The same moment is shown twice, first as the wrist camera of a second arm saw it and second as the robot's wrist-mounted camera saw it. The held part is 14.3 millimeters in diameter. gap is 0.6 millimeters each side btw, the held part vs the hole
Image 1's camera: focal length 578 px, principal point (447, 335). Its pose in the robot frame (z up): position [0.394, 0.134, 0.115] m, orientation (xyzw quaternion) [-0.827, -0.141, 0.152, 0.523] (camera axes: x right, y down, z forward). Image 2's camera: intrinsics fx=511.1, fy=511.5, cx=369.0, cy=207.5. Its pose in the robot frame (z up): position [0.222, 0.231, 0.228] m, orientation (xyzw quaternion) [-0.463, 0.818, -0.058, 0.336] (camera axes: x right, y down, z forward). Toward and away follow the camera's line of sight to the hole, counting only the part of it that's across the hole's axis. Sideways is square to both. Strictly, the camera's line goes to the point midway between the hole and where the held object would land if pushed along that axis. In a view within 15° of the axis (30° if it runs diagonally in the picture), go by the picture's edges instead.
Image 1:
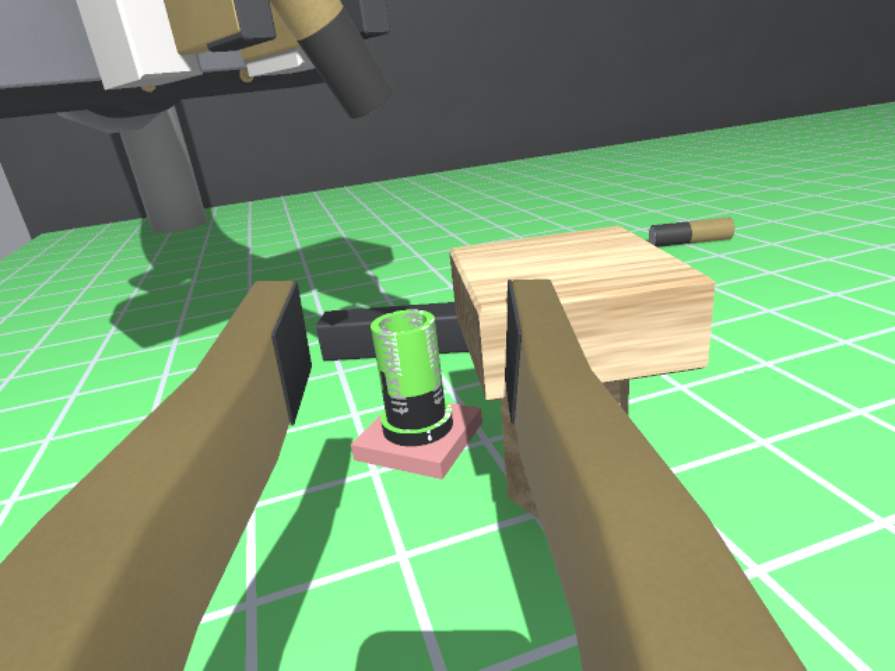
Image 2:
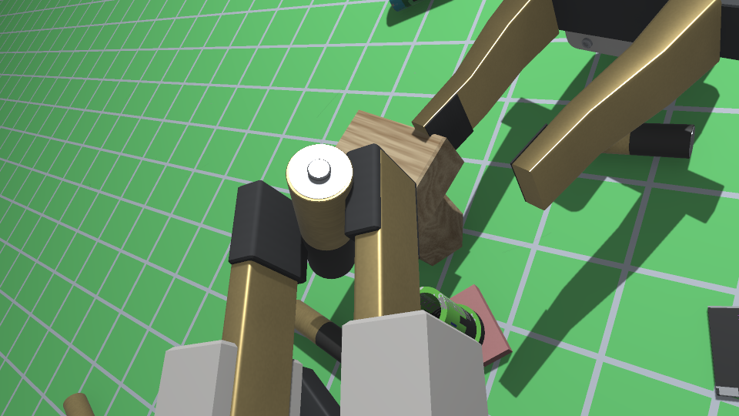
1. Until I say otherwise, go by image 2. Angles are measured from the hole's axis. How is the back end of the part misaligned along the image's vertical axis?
Tilted up
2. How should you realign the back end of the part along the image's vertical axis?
Tilt it down
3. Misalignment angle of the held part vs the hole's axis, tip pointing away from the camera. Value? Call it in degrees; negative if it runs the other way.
26
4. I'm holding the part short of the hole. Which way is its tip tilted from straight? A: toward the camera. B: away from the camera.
B
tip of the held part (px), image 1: (370, 102)
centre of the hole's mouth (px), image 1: (402, 321)
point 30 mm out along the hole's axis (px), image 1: (389, 229)
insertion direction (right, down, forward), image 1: [0.10, 0.91, 0.41]
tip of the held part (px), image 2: (331, 256)
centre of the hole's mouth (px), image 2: (422, 311)
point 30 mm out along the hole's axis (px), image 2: (387, 290)
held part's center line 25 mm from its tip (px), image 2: (326, 221)
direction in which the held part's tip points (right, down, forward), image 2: [-0.01, 0.44, 0.90]
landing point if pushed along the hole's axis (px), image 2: (422, 311)
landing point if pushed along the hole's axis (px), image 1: (403, 321)
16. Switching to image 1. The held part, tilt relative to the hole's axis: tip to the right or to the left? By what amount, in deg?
25° right
